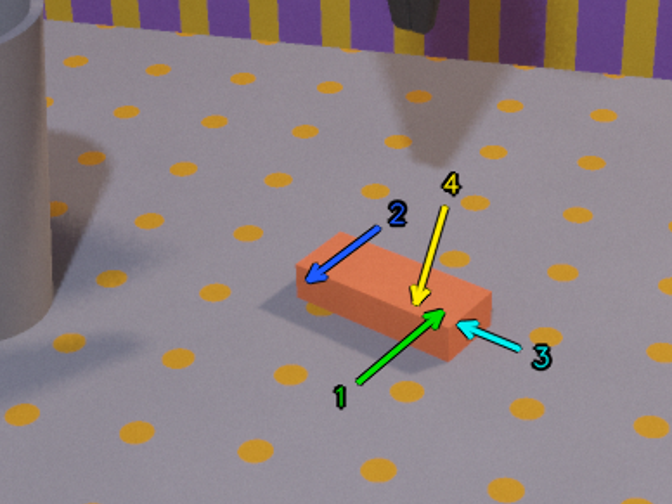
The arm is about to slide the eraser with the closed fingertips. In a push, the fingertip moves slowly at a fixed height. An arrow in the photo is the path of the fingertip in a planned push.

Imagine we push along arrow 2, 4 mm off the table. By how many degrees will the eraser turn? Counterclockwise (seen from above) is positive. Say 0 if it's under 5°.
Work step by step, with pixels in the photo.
The push goes from (377, 228) to (309, 279).
In the photo, it goes mostly left.
The center of mass is at (392, 294). Projected to the push's height, it's at (392, 299).
The push's line passes above the center of mass.
Pushing left, above the center of mass, turns it counterclockwise.
Answer: 29
